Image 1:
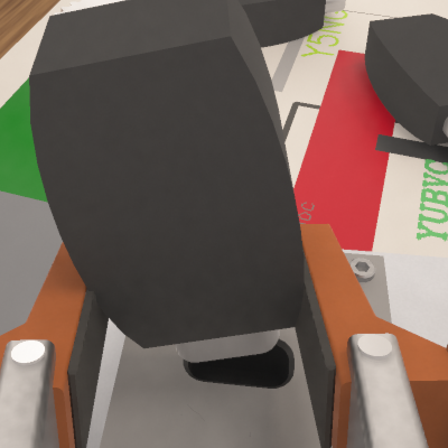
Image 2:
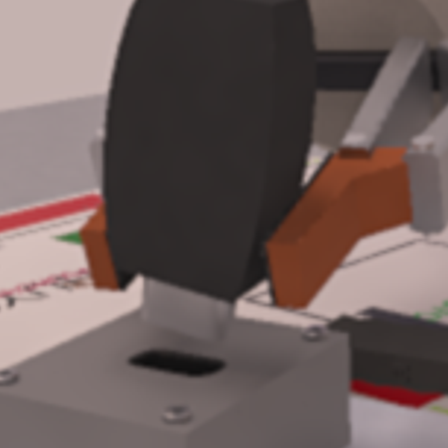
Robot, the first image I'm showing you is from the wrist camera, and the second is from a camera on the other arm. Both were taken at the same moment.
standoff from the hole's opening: 0.9 cm
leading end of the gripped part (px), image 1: x=227, y=337
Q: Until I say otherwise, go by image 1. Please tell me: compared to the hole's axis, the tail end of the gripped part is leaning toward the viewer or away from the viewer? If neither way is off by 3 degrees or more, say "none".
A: none
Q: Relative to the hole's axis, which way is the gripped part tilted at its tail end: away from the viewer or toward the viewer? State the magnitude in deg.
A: 0 degrees
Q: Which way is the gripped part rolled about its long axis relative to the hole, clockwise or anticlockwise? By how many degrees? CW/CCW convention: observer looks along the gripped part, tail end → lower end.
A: anticlockwise, 8 degrees
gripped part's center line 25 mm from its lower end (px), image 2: x=199, y=213
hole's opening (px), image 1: x=238, y=358
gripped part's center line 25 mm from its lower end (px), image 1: x=201, y=251
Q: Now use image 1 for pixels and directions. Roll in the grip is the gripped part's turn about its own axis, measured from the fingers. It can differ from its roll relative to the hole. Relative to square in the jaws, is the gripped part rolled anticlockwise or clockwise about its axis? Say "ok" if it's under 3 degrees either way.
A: ok
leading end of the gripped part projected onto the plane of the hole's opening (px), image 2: x=188, y=362
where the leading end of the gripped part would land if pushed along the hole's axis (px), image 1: x=227, y=363
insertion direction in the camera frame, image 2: [0.06, 0.95, 0.29]
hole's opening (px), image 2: x=176, y=362
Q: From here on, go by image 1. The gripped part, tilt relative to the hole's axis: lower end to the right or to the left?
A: right
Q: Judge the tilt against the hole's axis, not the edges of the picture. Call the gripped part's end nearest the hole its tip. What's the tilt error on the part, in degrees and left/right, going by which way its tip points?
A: 11° right
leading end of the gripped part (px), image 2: x=186, y=323
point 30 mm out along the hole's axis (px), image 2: x=168, y=227
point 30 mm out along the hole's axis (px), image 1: x=241, y=260
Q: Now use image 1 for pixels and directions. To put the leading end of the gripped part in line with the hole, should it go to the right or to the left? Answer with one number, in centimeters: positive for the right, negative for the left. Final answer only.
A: 0.2
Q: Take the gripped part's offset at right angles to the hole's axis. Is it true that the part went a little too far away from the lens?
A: No
